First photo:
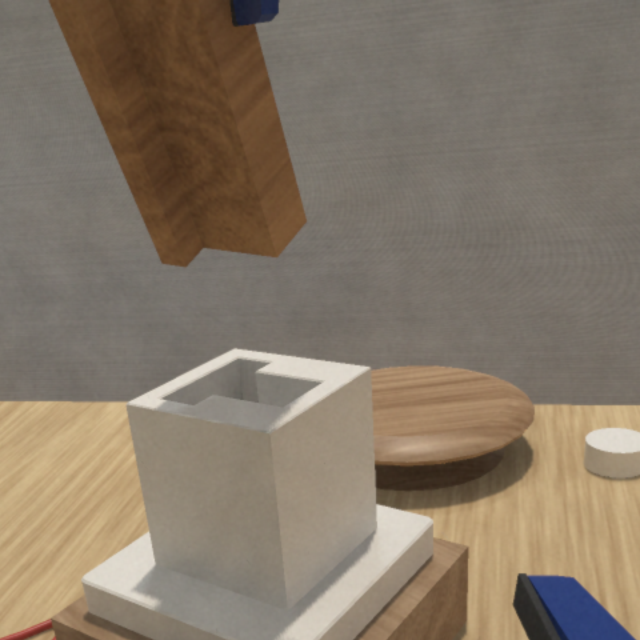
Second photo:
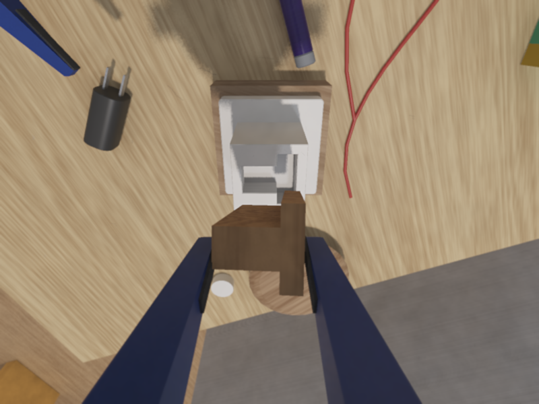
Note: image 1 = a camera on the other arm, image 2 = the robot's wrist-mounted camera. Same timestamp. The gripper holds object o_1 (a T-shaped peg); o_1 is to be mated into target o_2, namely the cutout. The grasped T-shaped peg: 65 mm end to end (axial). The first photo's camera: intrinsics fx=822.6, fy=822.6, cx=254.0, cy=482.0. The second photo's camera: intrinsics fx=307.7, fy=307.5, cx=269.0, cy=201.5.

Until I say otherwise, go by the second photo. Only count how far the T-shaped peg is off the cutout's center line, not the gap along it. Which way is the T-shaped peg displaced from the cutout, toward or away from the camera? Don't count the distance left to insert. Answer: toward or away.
away
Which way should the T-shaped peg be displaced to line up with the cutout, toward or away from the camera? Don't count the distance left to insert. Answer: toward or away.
toward
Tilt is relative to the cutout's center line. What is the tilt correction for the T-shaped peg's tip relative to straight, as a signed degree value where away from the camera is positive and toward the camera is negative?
-23.5°
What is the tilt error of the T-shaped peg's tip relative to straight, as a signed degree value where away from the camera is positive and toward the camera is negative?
+23.5°
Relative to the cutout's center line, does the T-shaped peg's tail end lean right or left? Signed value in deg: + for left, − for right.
+3.9
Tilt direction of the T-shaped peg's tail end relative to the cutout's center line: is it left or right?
left
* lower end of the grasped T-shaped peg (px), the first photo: [241, 233]
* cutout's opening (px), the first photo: [249, 384]
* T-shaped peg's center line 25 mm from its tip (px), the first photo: [211, 141]
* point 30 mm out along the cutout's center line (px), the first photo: [237, 273]
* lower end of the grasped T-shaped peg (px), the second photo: [270, 218]
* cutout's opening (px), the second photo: [269, 180]
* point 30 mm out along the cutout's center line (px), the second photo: [269, 203]
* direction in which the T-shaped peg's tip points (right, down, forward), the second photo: [0.07, -0.10, 0.99]
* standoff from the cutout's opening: 39 mm
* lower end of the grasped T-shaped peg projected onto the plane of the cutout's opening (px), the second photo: [270, 186]
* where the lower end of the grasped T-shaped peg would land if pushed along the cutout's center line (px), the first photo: [257, 378]
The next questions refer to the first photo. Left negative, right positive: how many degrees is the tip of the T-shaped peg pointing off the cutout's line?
11.3°
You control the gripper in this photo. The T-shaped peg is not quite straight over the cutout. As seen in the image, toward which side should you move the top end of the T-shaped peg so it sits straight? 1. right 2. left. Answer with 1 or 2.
1
